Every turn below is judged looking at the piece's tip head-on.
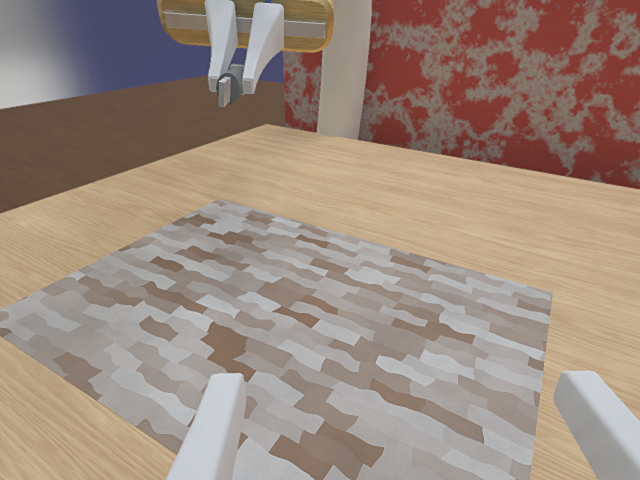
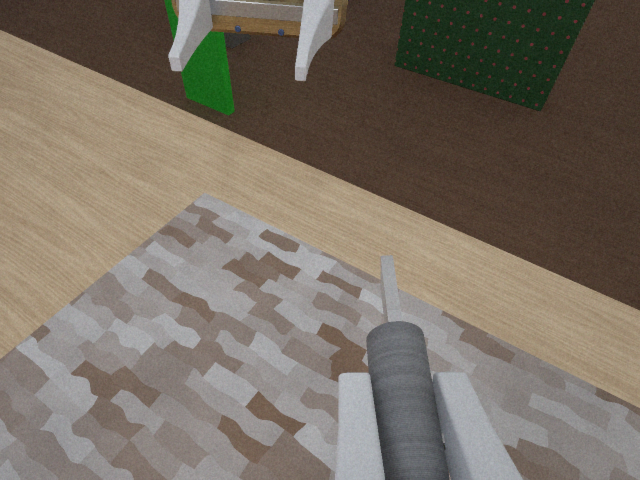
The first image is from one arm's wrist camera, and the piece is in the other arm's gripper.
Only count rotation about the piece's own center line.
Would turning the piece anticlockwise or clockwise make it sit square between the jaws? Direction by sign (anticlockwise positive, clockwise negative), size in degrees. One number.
5
